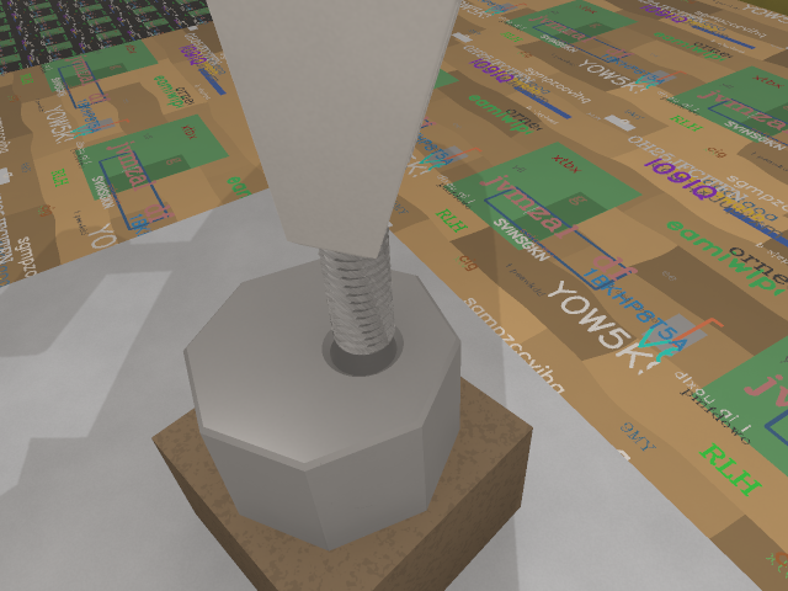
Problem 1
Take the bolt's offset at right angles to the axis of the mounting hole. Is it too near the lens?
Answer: No

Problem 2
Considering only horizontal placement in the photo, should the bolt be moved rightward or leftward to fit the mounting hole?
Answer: It should be moved leftward.

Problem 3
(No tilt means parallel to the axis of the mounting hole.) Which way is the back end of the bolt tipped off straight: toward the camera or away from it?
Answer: The back end is tipped toward the camera.
